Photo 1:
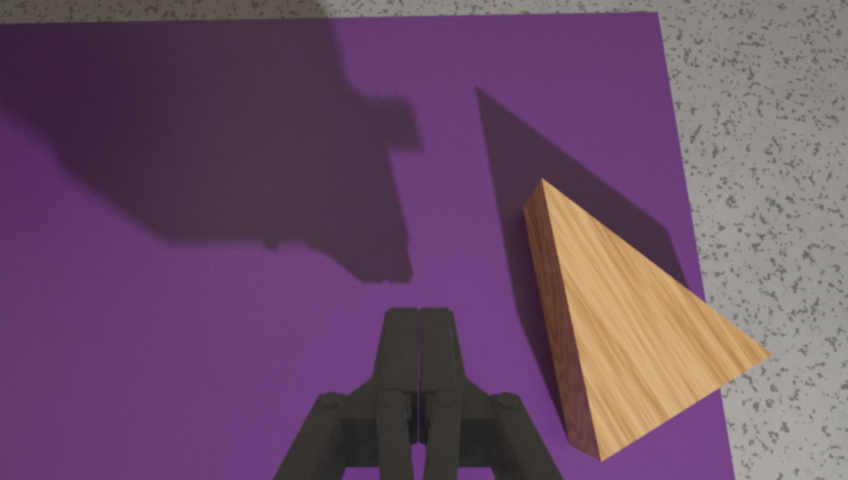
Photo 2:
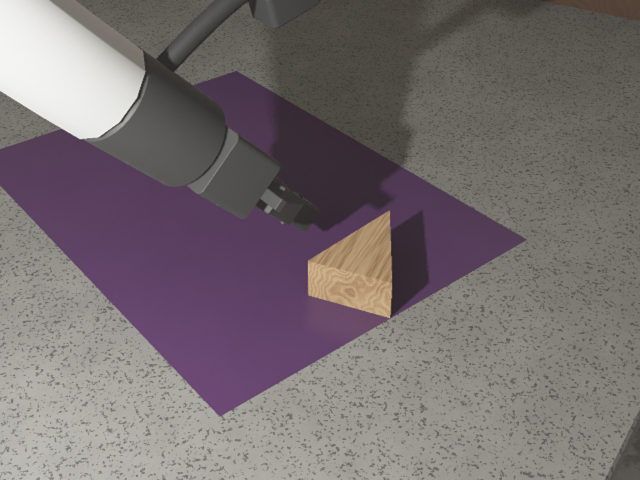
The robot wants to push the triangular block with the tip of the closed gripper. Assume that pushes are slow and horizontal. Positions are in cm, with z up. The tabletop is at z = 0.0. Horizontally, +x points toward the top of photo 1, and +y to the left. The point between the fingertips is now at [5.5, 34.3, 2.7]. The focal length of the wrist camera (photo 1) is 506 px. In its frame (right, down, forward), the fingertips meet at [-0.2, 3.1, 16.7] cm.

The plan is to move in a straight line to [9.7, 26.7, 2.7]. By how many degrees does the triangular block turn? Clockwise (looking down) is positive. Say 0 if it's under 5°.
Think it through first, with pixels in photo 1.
The push goes from [419, 333] to [633, 210].
In photo 1, it goes mostly right.
The center of mass is at [617, 328]. Projected to the push's height, it's at [629, 326].
The push's line passes above the center of mass.
Pushing right, above the center of mass, turns it clockwise.
Answer: 47
